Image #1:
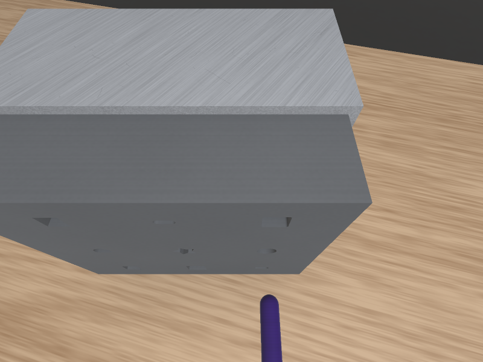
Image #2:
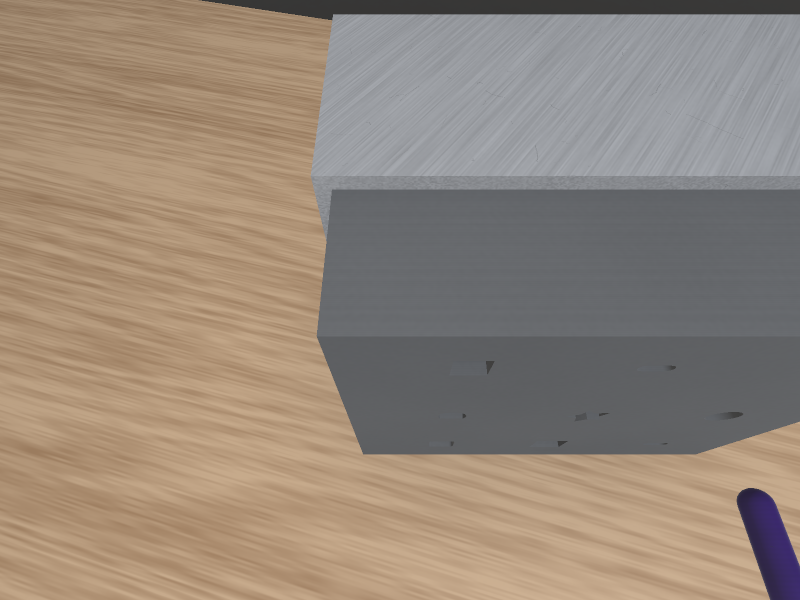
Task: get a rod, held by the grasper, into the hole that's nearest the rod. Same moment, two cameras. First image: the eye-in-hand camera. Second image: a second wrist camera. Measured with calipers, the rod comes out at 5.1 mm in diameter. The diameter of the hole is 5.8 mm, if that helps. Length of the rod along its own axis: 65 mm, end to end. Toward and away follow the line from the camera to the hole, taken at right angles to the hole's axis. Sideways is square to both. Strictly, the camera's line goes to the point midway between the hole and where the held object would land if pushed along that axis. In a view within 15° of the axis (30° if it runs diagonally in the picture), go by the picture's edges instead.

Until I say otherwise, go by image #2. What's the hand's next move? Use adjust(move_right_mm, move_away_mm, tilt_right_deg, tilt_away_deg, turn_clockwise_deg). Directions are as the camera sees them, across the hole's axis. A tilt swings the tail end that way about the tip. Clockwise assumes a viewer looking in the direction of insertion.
adjust(0.0, 0.0, 0, 0, 0)
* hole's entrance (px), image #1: [266, 251]
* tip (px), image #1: [268, 294]
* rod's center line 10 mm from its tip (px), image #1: [270, 337]
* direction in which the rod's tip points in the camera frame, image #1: [0.00, -0.87, 0.49]
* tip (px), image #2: [750, 488]
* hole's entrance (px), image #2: [723, 416]
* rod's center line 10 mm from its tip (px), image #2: [776, 559]
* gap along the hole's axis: 11.8 mm
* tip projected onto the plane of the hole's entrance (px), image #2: [723, 416]
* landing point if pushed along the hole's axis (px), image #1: [266, 251]
